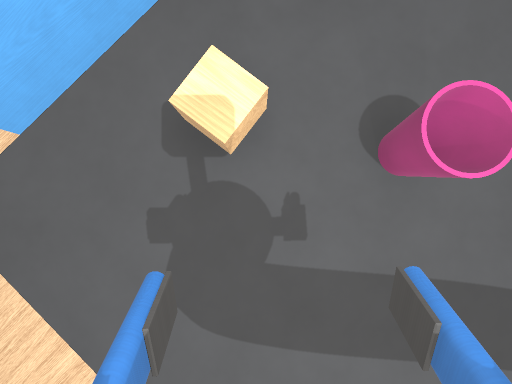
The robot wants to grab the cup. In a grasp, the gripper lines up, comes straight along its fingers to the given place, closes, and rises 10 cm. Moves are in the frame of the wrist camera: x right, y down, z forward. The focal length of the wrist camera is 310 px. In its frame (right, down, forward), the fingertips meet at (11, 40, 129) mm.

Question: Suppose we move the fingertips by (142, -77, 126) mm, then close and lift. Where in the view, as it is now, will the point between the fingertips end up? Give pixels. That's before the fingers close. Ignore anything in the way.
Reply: (442, 147)

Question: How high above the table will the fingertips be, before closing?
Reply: 61 mm

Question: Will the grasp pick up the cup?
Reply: Yes.

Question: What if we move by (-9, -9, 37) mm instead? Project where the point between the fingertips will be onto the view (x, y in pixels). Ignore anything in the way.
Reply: (260, 250)

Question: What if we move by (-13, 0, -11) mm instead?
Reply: (250, 298)

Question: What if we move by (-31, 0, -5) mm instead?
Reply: (205, 294)

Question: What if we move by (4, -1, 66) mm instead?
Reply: (280, 254)
